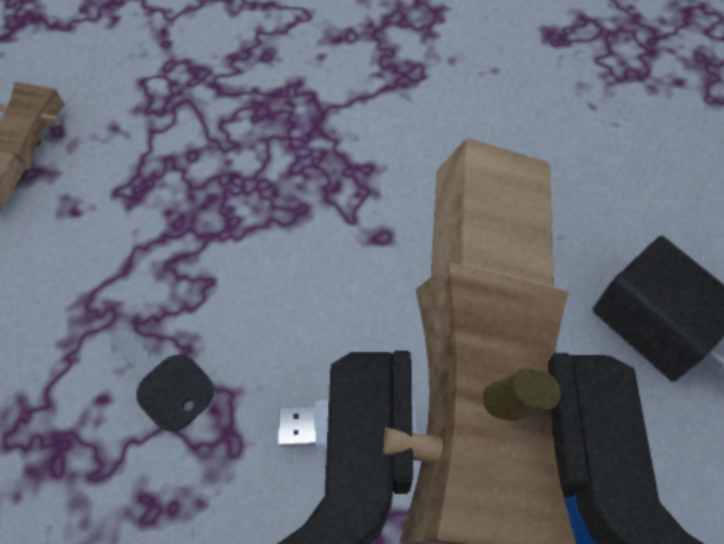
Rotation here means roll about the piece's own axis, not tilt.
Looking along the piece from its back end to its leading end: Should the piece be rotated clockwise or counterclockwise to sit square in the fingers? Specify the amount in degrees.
21 degrees counterclockwise
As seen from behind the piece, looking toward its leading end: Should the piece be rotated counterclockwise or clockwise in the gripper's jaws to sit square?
Counterclockwise
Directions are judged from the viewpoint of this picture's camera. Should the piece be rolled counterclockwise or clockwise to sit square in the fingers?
Counterclockwise
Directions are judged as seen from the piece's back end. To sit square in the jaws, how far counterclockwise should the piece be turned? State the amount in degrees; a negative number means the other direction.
21
